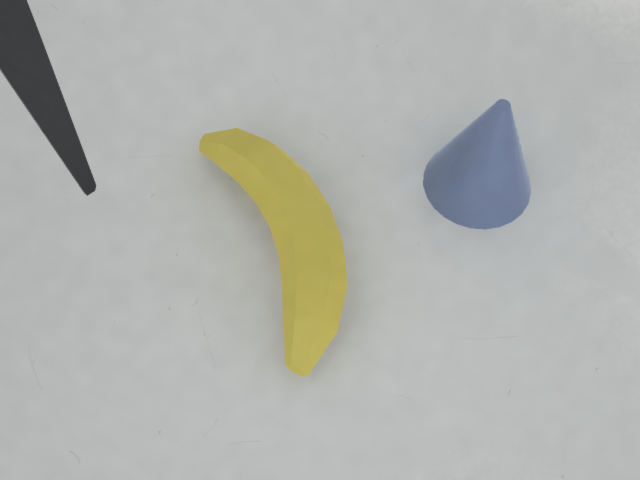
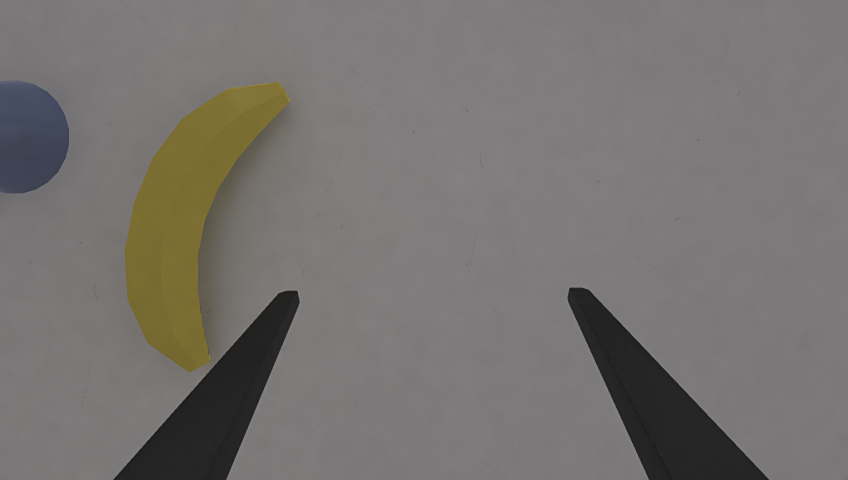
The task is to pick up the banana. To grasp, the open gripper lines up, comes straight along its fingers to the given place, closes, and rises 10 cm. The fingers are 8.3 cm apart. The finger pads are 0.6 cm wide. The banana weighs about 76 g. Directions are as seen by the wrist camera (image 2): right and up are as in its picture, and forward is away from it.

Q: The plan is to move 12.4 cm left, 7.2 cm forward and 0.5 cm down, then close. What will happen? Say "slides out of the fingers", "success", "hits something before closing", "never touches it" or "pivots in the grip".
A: success

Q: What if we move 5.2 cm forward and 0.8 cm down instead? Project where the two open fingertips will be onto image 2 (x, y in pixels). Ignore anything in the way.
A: [335, 297] and [524, 295]

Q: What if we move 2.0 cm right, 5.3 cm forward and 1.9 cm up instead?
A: [380, 235] and [568, 233]

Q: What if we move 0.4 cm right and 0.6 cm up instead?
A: [310, 278] and [579, 274]

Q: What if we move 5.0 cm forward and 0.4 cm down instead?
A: [334, 289] and [526, 287]

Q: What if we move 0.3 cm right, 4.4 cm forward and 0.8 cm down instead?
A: [339, 299] and [537, 297]
